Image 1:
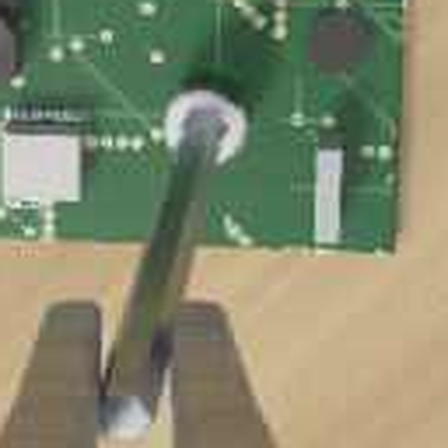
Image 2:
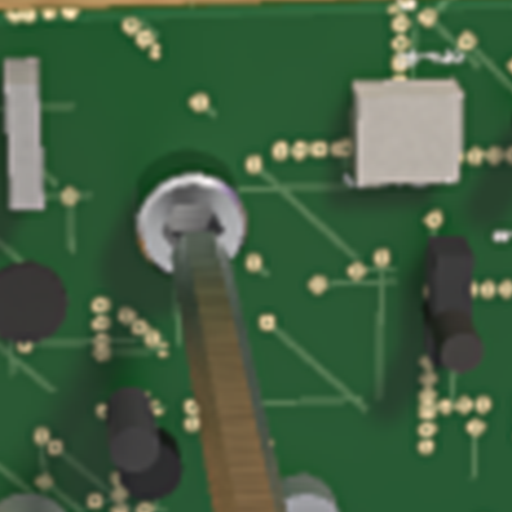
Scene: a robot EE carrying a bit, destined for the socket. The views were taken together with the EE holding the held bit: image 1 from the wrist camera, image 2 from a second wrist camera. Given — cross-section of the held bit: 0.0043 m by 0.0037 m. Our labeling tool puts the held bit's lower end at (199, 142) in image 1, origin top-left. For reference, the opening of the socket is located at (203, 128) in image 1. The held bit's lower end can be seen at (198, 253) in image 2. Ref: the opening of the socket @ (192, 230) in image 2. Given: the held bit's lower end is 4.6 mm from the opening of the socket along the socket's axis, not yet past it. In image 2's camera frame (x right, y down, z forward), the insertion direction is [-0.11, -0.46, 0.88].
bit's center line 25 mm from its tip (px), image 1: (175, 226)
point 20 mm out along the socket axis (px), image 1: (186, 193)
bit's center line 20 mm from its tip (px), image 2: (222, 372)
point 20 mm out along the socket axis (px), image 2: (215, 340)
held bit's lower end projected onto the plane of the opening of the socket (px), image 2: (194, 230)
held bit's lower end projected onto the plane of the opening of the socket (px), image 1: (203, 128)
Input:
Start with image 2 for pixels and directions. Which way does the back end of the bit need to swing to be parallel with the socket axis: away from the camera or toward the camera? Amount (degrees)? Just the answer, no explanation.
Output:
toward, 1°
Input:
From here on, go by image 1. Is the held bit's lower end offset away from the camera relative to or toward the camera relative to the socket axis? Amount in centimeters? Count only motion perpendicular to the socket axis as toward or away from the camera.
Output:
0.00 cm
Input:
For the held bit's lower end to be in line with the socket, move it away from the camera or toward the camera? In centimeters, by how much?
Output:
0.00 cm
